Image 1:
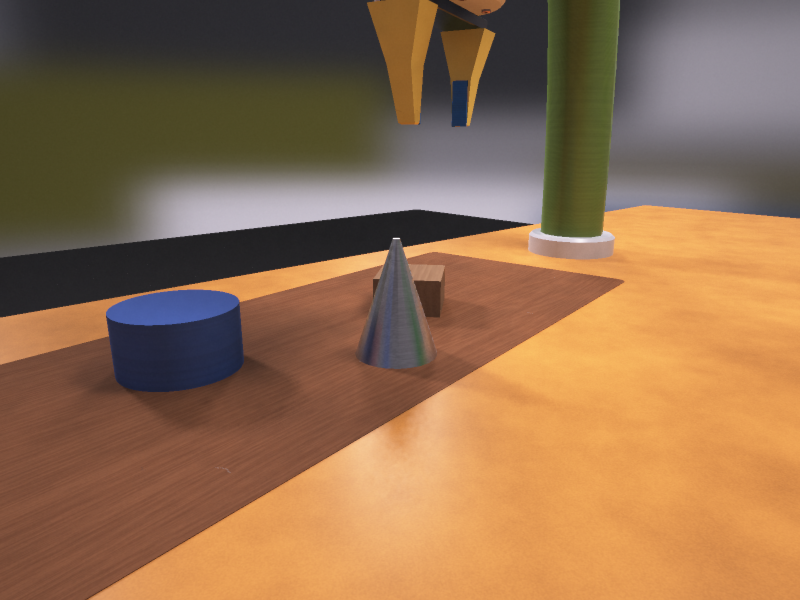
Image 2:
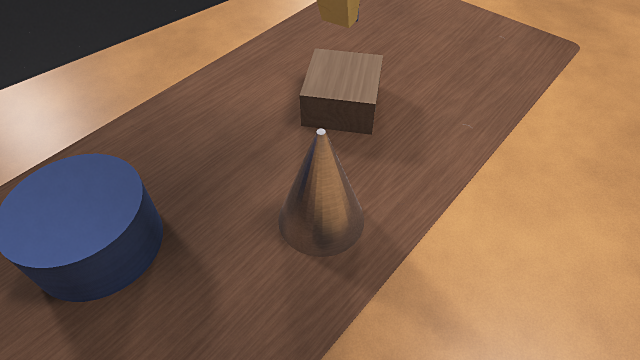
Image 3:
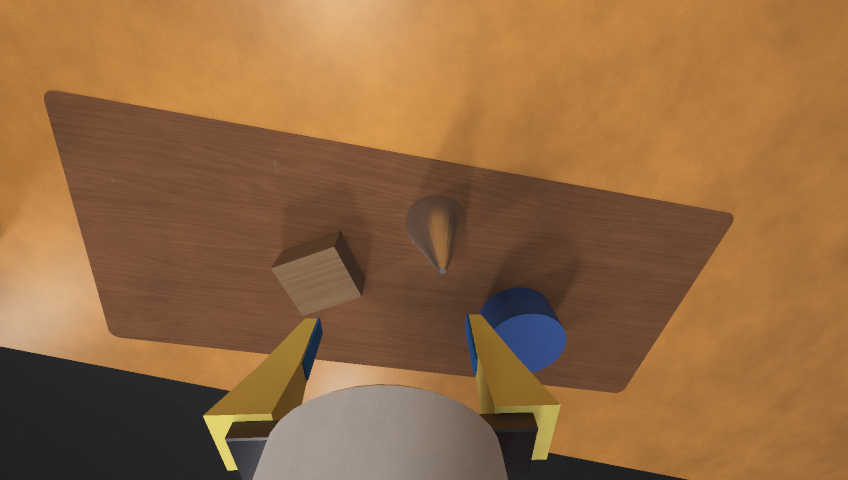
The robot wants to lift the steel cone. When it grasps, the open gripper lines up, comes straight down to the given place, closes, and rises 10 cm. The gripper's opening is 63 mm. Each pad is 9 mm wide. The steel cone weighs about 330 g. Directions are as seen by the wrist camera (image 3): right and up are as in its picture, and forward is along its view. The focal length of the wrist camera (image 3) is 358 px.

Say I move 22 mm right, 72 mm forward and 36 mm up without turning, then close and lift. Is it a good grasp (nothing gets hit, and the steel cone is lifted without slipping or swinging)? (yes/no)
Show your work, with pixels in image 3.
Open fingertips: (387, 242) and (486, 240)
Their height above the table: 47 mm
Way in: clear.
The fingers overlap it by 10 mm from their tips.
They meet a corner or a slope.
That's too steep for friction to hold.
Answer: no

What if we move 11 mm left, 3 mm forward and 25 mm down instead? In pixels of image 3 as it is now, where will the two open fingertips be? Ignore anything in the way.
(298, 379) and (440, 375)

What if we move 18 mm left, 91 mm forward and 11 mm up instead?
(333, 278) and (424, 276)
